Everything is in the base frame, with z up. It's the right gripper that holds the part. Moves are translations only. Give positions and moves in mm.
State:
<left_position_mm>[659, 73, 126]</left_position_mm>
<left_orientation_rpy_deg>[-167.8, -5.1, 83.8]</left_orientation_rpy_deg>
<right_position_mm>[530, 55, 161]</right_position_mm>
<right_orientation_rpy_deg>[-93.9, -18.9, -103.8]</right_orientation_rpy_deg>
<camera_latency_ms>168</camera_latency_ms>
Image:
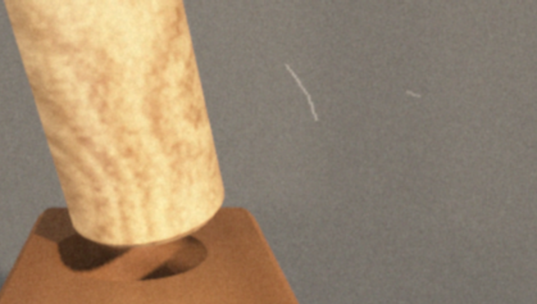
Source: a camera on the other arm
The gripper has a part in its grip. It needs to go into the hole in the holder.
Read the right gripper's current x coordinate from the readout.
530
